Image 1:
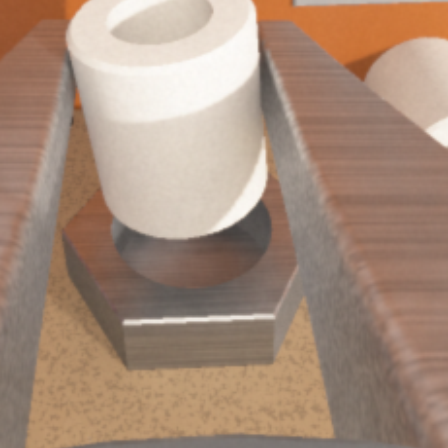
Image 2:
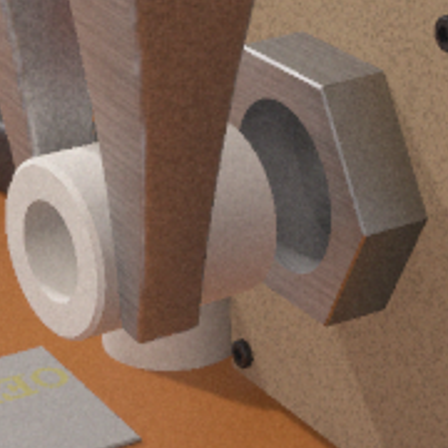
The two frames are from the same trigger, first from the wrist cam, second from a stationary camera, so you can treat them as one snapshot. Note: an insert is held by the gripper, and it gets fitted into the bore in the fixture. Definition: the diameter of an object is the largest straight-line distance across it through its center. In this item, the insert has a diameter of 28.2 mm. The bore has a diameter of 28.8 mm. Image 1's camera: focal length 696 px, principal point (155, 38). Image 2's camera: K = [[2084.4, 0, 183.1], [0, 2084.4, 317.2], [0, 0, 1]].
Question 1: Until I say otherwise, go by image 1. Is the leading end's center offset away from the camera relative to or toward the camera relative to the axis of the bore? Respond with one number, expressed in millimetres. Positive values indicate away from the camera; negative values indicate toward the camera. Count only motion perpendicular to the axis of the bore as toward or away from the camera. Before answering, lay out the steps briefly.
Image 1: leading end at (183, 174), bore at (191, 223)
Image 2: leading end at (223, 204), bore at (282, 186)
Let g be the gap along the axis, d the offset away from image 1's camera, and s the offset to the right in image 1
s ≈ -1.0 mm
In image 1 it looks 8.1 mm out along the axis: 0.71 g + 0.7 d = 8.1
In image 2 it looks 0.3 mm across the axis (down is positive): 0.88 d - 0.47 s = 0.3
Solving: g = 11.6 mm, d = -0.2 mm
So: -0.2
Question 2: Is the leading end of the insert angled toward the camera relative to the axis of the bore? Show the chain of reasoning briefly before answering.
If it were straight, the insert would be seen about 49° from end-on
It's seen about 47° from end-on
Its tail end leans 49 - 47 = 2° toward the camera, so its leading end points away from the camera
So: No
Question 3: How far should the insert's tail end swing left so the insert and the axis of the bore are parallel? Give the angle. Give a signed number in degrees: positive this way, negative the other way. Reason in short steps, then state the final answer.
Leading end at (183, 174)
30 mm back along its center line: (160, 25)
If it were straight, that would be at (177, 19)
The difference has a component of 17.2 px left
At about 6.68 px/mm, that's 17.2 / 6.68 = 2.6 mm
Its tail end leans asin(2.6 / 30) = 5° that way, so its leading end points right
So: -5
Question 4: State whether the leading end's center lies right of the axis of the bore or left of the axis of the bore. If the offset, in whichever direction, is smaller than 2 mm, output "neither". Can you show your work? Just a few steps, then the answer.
Leading end at (183, 174), bore at (191, 223)
Gap along the axis ≈ 11.5 mm
Pushed straight in, it lands at (185, 224)
Its miss has a component of 5.7 px left
Scale that way ≈ 5.56 px/mm
Offset = 5.7 / 5.56 = 1.0 mm
So: neither
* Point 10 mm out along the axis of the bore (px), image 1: (189, 180)
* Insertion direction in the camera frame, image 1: [0.05, 0.87, 0.49]
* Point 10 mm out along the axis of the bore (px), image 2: (228, 200)
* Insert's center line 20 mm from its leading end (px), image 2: (116, 233)
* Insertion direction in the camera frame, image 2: [0.87, -0.25, 0.42]
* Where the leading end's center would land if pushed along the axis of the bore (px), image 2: (285, 187)
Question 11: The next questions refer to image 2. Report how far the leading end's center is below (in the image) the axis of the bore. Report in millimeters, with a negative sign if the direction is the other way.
0.3
